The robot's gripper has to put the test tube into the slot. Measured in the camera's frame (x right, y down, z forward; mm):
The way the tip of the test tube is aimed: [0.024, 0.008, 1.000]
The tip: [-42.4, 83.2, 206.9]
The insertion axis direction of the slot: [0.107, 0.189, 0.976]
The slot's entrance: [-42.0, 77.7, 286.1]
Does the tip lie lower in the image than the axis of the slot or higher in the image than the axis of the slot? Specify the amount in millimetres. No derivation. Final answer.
20 mm lower
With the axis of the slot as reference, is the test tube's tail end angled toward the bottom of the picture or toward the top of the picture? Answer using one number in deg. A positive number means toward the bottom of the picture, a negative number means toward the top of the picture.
11
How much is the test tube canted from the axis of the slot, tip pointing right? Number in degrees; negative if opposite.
-5
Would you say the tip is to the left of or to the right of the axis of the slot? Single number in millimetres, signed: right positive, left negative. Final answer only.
8
